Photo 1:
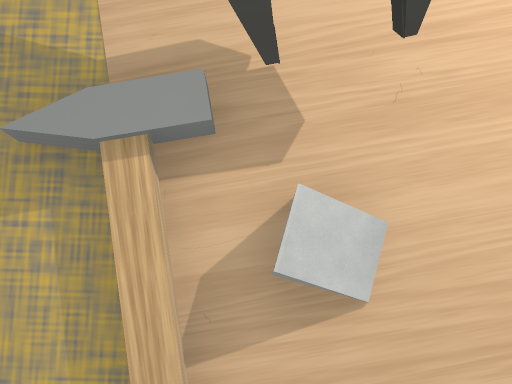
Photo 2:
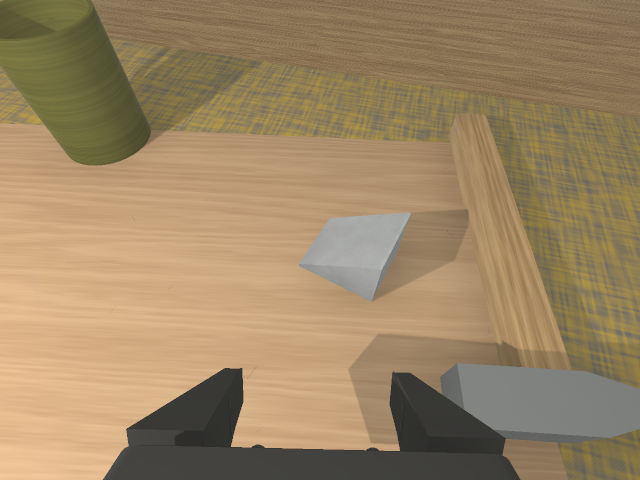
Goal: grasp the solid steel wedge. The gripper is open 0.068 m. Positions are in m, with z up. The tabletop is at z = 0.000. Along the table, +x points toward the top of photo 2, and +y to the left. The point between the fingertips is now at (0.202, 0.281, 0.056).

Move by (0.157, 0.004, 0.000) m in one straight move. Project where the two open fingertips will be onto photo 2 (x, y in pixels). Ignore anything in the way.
(264, 152) and (359, 154)

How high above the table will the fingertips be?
0.056 m

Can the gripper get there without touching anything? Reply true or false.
true

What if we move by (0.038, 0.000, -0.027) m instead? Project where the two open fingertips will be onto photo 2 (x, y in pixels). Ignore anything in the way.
(259, 327) and (375, 329)

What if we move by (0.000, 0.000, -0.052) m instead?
(258, 404) and (374, 407)
